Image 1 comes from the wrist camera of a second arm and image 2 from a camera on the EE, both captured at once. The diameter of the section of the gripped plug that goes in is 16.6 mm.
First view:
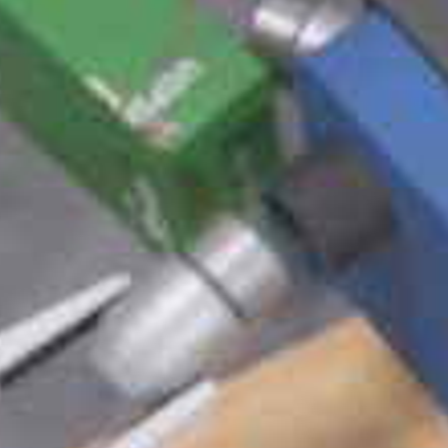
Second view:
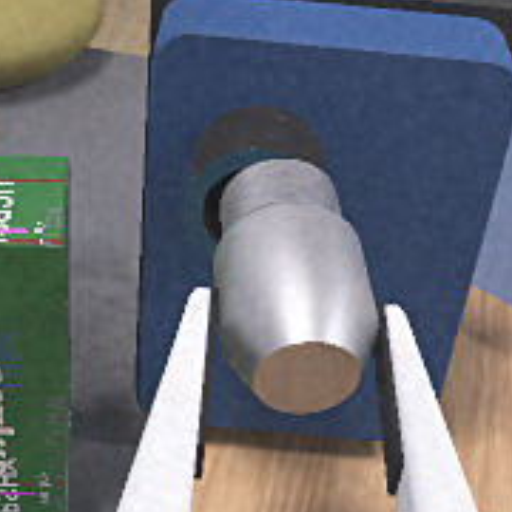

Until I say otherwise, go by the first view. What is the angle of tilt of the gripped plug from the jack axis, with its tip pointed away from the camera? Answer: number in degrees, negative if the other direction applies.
-2
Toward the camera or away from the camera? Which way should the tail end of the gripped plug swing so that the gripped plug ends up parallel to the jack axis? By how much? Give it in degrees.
Toward, 2°
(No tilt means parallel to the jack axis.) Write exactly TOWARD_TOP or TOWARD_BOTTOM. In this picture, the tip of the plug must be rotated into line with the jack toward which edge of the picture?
TOWARD_BOTTOM
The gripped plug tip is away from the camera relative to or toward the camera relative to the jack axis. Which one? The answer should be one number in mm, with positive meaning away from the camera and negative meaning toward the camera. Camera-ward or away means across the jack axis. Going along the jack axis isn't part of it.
-8
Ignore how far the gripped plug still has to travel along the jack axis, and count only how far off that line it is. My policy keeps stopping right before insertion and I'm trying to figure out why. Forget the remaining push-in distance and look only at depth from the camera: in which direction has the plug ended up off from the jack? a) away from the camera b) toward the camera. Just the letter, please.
b
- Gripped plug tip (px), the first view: [267, 241]
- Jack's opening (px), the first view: [293, 233]
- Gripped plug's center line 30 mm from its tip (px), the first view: [135, 364]
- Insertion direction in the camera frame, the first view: [0.78, -0.57, 0.28]
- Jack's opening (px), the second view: [257, 214]
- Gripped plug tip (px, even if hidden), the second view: [276, 194]
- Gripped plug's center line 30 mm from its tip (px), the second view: [301, 349]
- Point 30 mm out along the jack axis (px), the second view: [251, 344]
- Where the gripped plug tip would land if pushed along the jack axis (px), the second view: [277, 171]
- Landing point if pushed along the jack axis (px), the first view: [297, 220]
